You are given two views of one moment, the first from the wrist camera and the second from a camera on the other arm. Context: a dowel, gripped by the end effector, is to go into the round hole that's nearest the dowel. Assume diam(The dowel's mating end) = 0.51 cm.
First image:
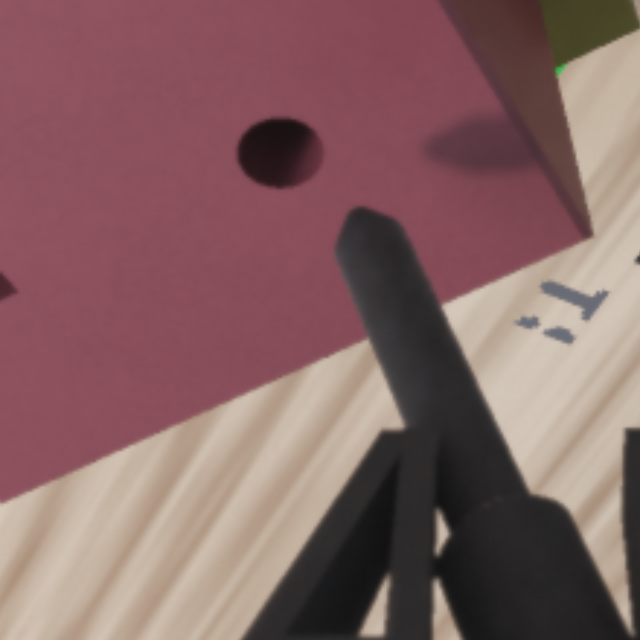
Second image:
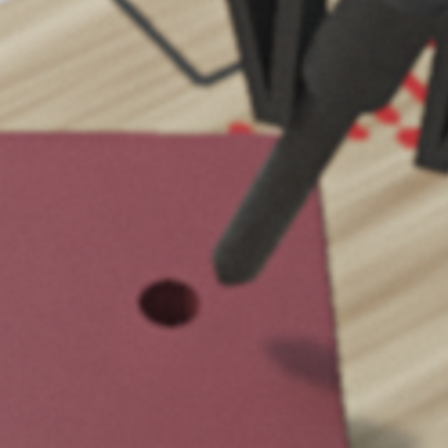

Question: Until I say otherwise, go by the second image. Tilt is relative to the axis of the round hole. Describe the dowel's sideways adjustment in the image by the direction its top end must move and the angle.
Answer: Left, 13°
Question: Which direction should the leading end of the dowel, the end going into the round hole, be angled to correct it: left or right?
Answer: right
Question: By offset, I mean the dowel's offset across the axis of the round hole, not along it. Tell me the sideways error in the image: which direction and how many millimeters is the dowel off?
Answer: Right, 5.1 mm
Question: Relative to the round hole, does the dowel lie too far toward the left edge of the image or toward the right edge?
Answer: It lies too far toward the right edge.
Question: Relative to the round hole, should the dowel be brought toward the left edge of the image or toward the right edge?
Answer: It should be brought toward the left edge.
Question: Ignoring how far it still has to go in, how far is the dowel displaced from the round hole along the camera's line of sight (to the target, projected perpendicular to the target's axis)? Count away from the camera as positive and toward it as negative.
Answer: -2.2 mm
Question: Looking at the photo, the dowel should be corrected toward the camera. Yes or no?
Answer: No
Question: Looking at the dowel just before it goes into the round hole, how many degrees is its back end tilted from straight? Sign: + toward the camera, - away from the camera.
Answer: +5°
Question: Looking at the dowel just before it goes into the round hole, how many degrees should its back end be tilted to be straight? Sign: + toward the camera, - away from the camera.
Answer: -5°
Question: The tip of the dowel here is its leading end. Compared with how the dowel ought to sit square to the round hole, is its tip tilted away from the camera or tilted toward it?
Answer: Away from the camera
